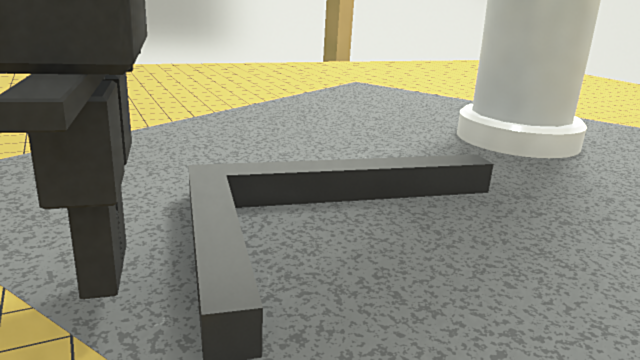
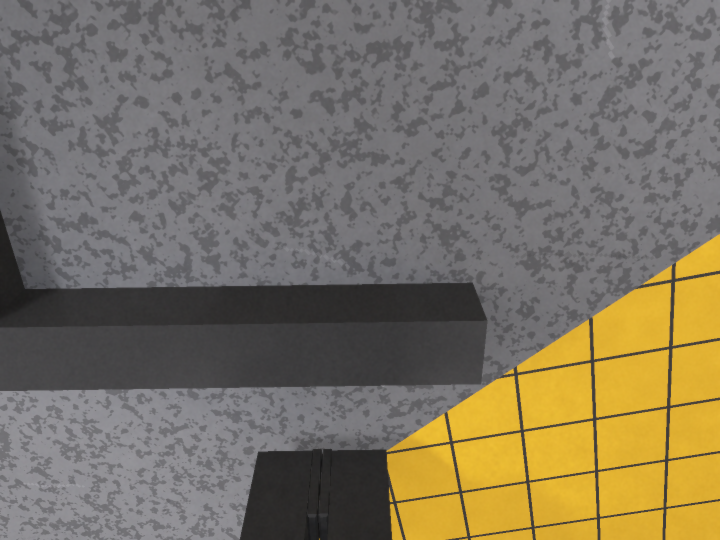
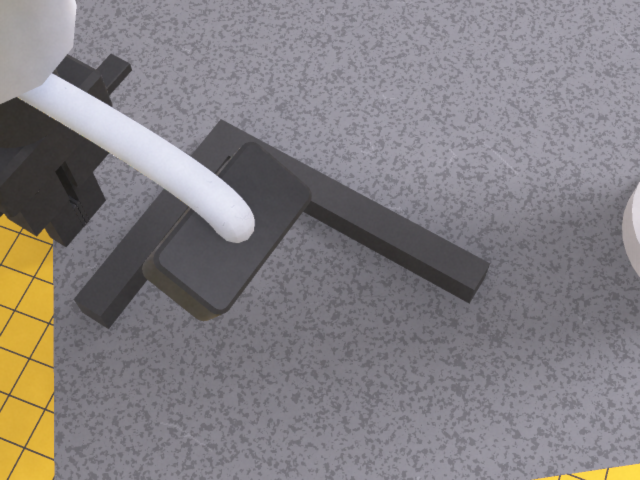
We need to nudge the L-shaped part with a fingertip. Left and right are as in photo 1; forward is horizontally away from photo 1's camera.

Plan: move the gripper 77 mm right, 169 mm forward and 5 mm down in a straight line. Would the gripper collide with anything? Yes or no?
Yes
